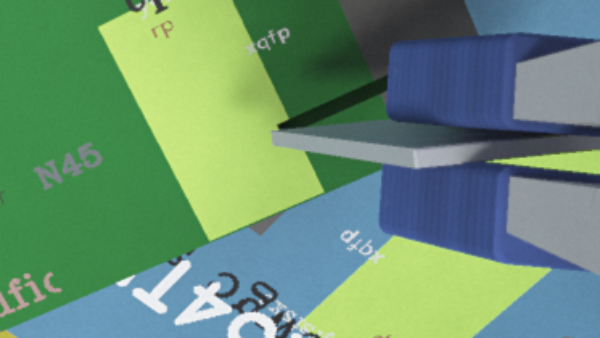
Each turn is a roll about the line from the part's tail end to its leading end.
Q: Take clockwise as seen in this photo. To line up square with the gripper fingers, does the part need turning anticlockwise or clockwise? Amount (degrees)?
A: clockwise, 11°
